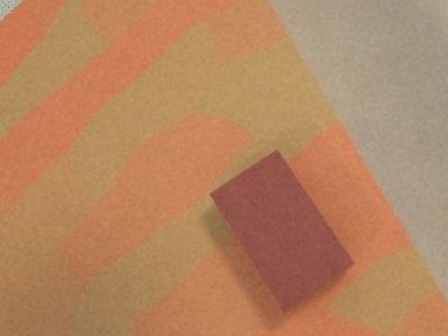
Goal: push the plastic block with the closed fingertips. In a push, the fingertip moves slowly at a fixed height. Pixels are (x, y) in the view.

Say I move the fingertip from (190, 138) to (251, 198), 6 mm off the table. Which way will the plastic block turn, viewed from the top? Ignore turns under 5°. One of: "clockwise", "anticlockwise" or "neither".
neither
